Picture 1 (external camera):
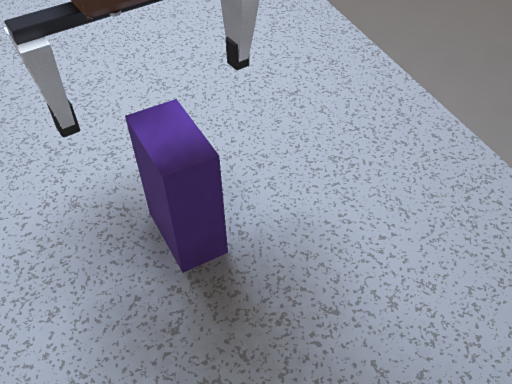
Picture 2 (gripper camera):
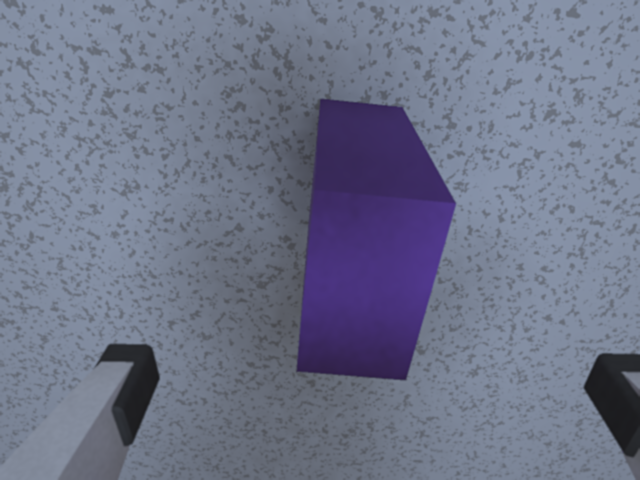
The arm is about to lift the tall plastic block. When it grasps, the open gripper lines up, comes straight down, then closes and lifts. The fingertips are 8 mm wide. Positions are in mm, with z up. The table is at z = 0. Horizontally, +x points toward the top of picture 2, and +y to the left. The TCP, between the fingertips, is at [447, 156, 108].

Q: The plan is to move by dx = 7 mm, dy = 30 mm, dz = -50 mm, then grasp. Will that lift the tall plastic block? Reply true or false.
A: false

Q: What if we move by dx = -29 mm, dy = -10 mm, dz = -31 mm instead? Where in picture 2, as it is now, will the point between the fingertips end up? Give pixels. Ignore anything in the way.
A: [391, 357]

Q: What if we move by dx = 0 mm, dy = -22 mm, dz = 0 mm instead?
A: [484, 367]

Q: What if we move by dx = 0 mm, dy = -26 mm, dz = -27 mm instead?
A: [466, 287]
